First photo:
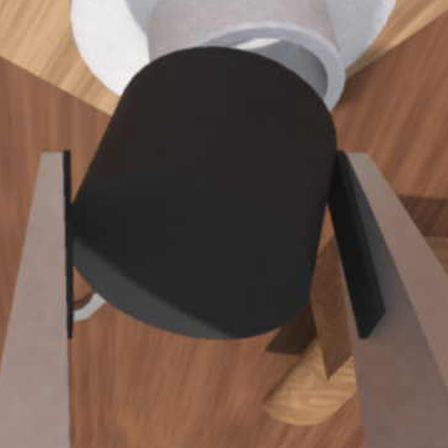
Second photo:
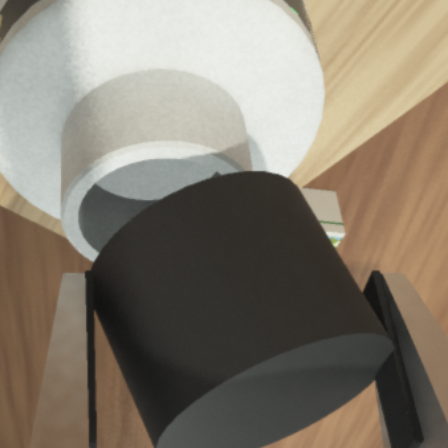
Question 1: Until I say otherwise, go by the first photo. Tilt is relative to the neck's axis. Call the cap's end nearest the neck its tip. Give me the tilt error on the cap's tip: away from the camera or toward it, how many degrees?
Away from the camera, 11°
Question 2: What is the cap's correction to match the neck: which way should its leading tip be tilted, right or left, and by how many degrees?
Left, 17 degrees
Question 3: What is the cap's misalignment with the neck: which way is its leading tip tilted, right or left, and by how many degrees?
Right, 17 degrees
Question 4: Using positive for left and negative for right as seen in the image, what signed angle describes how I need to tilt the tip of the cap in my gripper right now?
17°
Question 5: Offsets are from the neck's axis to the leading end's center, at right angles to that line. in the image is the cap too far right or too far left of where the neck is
too far left
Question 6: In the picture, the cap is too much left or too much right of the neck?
Too much left
